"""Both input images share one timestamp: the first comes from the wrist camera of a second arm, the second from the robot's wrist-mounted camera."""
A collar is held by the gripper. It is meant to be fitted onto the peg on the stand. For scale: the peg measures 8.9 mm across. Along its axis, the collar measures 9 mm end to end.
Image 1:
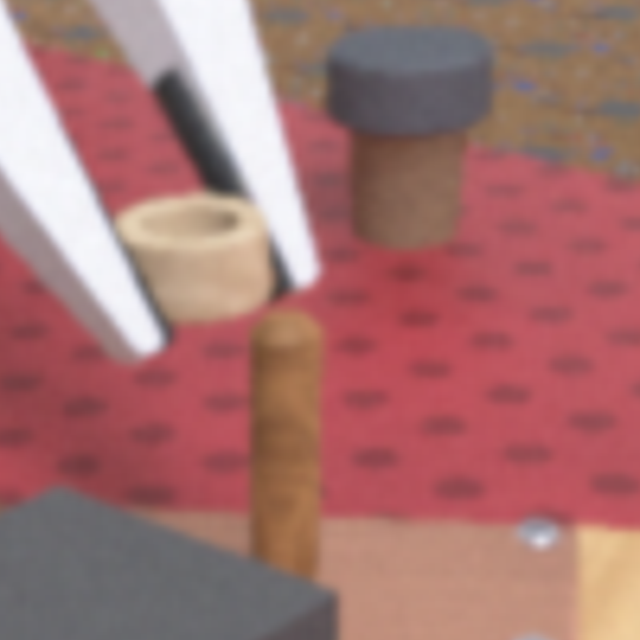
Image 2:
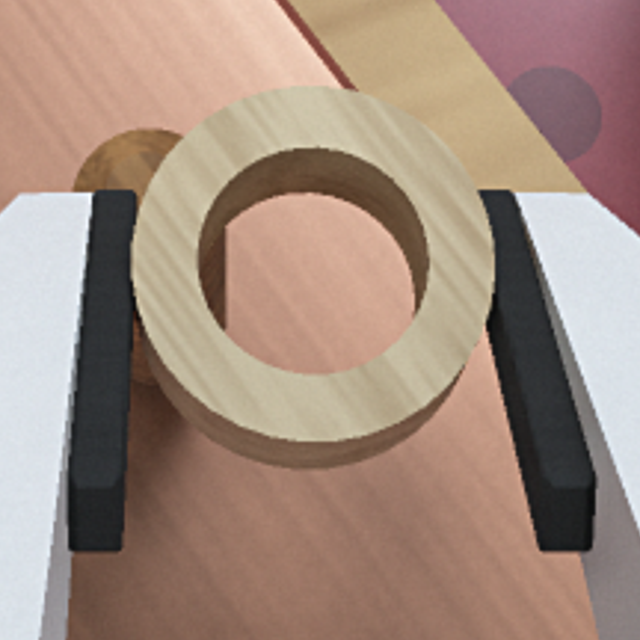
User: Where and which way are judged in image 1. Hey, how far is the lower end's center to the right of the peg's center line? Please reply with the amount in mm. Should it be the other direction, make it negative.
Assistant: -11.0
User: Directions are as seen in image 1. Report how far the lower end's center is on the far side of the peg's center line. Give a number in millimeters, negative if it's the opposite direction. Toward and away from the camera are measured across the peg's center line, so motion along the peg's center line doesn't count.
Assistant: -1.6
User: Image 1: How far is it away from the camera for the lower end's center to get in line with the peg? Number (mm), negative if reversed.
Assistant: 1.6
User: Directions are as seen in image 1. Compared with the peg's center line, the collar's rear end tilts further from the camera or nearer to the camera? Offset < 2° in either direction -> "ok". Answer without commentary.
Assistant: ok
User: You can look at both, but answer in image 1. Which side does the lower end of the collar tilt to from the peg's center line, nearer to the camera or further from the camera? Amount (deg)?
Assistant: 1° further
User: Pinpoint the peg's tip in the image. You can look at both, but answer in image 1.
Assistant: [285, 316]
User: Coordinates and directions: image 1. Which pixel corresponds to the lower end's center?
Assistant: [193, 294]
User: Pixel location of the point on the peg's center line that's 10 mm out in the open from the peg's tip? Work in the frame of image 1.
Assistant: [285, 237]
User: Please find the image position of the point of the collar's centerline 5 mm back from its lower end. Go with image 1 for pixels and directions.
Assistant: [192, 255]
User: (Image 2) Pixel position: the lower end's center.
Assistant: [305, 298]
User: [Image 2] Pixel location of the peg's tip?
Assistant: [147, 193]
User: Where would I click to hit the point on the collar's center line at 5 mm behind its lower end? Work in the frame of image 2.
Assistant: [309, 277]
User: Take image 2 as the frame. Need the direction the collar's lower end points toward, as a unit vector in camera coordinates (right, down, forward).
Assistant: [0.00, 0.36, 0.93]
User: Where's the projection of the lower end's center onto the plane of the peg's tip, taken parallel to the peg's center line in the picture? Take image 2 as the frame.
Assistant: [303, 313]
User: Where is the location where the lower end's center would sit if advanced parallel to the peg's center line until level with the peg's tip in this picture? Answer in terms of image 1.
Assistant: [194, 324]
